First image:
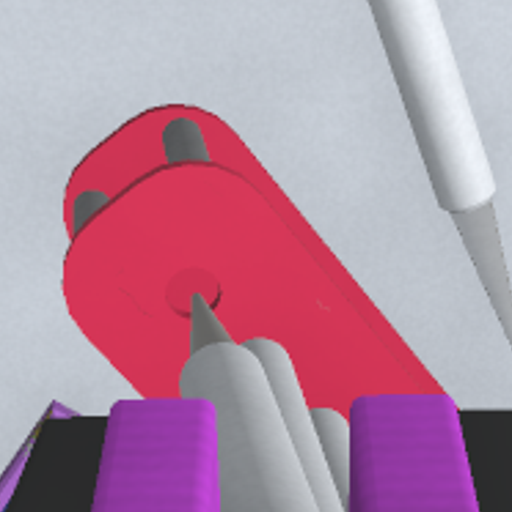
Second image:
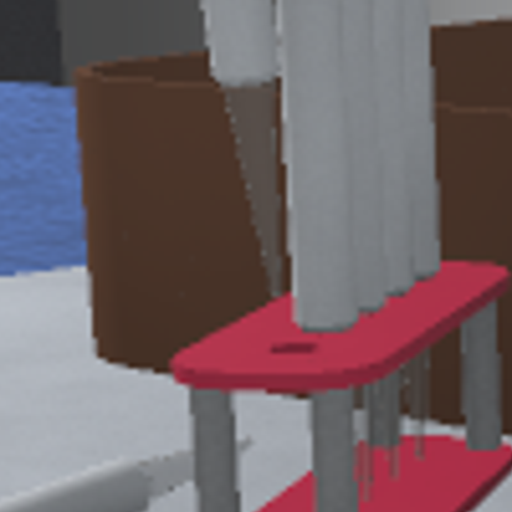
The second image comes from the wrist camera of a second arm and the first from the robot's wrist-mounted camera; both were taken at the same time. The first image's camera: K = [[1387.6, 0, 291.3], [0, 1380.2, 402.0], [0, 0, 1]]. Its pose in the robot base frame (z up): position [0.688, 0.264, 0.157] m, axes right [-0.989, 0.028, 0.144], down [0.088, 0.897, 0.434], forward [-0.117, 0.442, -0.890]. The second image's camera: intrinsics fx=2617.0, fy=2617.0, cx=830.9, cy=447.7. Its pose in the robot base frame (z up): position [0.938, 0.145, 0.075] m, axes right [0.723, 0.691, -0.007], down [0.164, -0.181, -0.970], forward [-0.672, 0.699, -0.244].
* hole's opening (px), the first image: (193, 293)
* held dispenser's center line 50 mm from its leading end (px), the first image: (255, 491)
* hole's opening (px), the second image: (294, 348)
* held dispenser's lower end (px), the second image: (276, 295)
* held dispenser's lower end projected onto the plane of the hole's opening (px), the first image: (191, 275)
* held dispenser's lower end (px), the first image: (196, 297)
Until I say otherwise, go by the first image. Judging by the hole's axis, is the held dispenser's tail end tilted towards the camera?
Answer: yes
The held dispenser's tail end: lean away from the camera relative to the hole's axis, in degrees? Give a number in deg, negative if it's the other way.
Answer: -4
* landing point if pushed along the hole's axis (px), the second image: (280, 351)
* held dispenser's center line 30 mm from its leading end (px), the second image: (242, 42)
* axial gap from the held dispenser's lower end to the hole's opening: 6.8 mm
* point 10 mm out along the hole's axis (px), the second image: (289, 266)
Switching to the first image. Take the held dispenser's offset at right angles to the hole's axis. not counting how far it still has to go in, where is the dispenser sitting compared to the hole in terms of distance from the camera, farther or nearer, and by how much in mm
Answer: nearer, 2.1 mm
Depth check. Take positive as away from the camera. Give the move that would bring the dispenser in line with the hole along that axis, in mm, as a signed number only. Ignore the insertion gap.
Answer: +2.1
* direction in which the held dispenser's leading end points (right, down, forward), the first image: [-0.15, -0.36, 0.92]
